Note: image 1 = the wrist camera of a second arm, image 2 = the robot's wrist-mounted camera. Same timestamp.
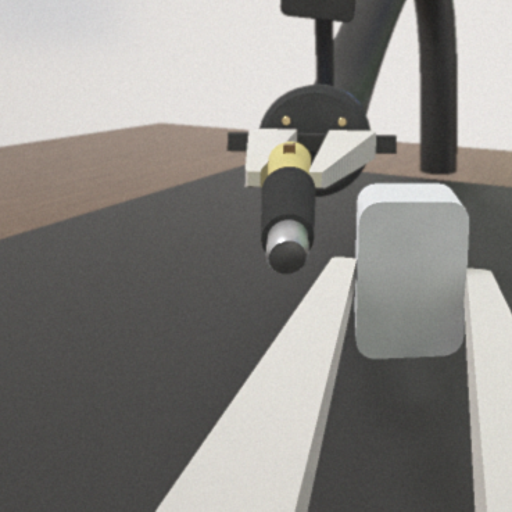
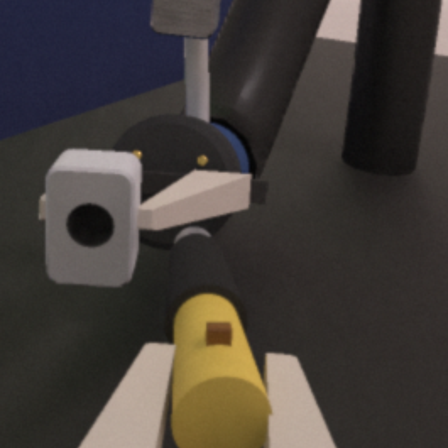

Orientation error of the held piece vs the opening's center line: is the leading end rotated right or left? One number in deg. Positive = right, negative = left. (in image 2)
-4
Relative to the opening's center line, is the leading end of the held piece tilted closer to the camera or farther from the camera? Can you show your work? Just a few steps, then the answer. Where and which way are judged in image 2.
Leading end at [193, 243]
50 mm back along its center line: [205, 318]
If it were straight, that would be at [186, 332]
The difference has a component of 17.7 px closer to the camera
At about 3.6 px/mm, that's 17.7 / 3.6 = 4.9 mm
Its rear end leans asin(4.9 / 50) = 6° that way, so its leading end points farther from the camera
Final answer: farther
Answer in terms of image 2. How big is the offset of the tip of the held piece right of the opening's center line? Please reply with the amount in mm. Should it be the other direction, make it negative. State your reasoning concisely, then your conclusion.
Leading end at [193, 243], opening at [90, 225]
Gap along the axis ≈ 2.1 mm
Pushed straight in, it lands at [193, 240]
Its miss has a component of 103.3 px right
Scale that way ≈ 3.12 px/mm
Offset = 103.3 / 3.12 = 33.1 mm
Final answer: 33.1
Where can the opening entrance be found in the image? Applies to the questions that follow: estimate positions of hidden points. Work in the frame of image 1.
[403, 247]
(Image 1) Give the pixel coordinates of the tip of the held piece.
[287, 257]
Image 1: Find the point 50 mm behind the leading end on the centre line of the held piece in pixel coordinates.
[288, 194]
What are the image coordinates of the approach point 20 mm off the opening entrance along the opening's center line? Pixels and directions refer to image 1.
[396, 224]
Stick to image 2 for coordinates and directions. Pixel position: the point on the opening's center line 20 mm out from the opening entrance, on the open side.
[77, 254]
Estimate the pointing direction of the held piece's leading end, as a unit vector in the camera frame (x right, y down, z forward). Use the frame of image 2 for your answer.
[-0.11, -0.21, 0.97]
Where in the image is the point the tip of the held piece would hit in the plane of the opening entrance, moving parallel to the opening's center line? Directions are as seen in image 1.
[286, 260]
